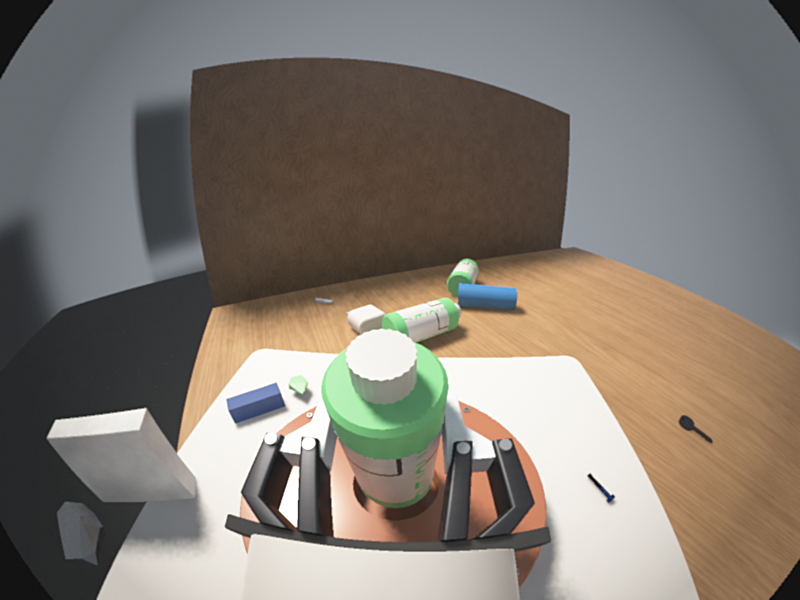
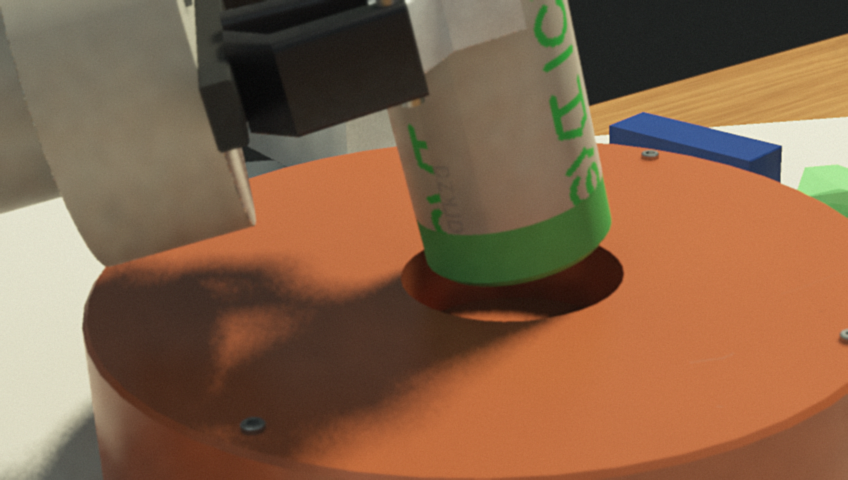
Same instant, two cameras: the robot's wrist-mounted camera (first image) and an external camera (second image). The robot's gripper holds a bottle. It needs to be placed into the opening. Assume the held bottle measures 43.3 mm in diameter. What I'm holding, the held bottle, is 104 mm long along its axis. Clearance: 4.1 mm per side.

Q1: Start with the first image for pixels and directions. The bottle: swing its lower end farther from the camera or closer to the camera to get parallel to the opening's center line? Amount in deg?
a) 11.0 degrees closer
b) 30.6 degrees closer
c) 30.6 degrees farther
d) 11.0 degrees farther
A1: a
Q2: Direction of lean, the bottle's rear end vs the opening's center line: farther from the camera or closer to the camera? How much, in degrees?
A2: Closer, 11.0 degrees
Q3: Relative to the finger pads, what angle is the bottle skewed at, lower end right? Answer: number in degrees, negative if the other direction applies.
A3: 0.0
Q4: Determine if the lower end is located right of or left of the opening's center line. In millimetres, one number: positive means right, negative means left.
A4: 0.2
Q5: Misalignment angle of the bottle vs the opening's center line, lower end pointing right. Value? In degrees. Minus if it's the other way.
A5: 1.0
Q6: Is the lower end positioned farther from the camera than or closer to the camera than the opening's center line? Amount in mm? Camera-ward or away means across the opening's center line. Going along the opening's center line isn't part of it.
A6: Farther, 2.0 mm
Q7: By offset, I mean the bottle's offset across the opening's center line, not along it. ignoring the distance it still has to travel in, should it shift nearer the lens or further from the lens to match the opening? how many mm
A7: nearer the lens, 2.0 mm
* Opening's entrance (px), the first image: (395, 482)
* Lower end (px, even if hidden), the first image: (395, 474)
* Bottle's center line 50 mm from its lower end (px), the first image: (390, 436)
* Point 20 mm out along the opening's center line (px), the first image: (394, 465)
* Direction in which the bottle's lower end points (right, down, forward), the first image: [0.00, 0.81, 0.58]
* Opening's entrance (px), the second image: (511, 272)
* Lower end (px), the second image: (519, 244)
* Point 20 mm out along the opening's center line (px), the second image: (510, 191)
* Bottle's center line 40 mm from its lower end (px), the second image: (482, 83)
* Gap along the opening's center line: 6.8 mm
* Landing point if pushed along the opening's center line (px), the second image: (520, 271)
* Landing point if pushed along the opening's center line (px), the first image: (395, 479)
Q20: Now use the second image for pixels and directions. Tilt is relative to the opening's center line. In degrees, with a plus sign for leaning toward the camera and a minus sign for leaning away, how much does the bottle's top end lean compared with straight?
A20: +2.3°
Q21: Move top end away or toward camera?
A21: away
